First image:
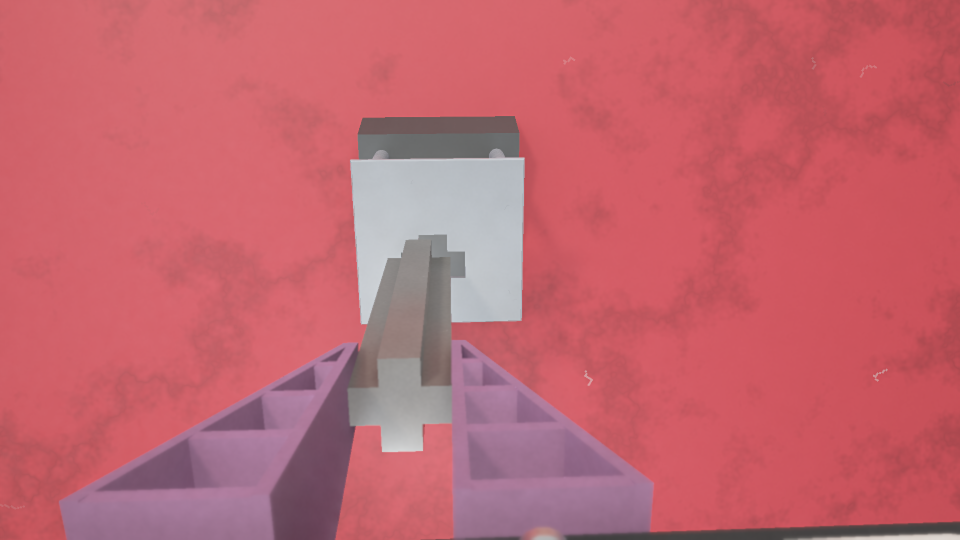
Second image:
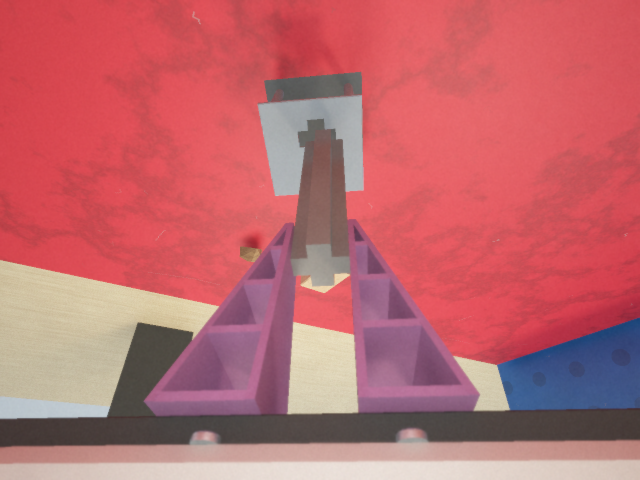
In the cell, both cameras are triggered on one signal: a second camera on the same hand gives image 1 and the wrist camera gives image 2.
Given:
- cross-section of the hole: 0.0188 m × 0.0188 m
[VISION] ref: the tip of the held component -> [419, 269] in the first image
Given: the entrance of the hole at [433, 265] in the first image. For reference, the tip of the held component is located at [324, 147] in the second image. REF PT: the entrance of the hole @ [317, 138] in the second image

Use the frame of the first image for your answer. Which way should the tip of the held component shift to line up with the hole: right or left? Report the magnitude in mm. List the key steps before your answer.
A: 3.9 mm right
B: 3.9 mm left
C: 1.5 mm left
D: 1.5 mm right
Leading end at [419, 269], hole at [433, 265]
Gap along the axis ≈ 8.2 mm
Pushed straight in, it lands at [420, 260]
Its miss has a component of 13.3 px left
Scale that way ≈ 3.39 px/mm
Offset = 13.3 / 3.39 = 3.9 mm
Answer: A
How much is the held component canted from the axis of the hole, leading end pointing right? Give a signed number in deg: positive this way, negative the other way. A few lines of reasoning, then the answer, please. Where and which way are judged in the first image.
Leading end at [419, 269]
50 mm back along its center line: [410, 336]
If it were straight, that would be at [411, 345]
The difference has a component of 1.6 px left
At about 4.67 px/mm, that's 1.6 / 4.67 = 0.3 mm
Its back end leans asin(0.3 / 50) = 0° that way
Answer: 0
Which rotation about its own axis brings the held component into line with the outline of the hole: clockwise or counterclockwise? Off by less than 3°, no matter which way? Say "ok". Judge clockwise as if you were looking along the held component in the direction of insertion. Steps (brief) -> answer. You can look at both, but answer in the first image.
Across its leading end, its midline runs from [388, 270] to [450, 269]
Matched to the hole, that would run from [388, 270] to [450, 269]
So it's rolled about 0°
Answer: ok
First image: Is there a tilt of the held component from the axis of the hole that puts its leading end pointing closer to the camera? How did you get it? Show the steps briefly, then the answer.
Leading end at [419, 269]
50 mm back along its center line: [410, 336]
If it were straight, that would be at [411, 345]
The difference has a component of 9.5 px closer to the camera
At about 4.23 px/mm, that's 9.5 / 4.23 = 2.2 mm
Its back end leans asin(2.2 / 50) = 3° that way, so its leading end points farther from the camera
Answer: no
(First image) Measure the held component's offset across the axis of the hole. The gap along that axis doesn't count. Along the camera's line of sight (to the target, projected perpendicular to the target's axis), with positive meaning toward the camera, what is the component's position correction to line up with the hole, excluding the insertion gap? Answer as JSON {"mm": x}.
{"mm": -1.1}
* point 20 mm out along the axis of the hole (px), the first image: [432, 289]
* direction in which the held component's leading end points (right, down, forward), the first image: [-0.04, -0.29, 0.96]
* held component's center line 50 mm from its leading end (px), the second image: [322, 206]
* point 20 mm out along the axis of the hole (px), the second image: [315, 155]
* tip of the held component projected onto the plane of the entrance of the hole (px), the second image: [324, 140]
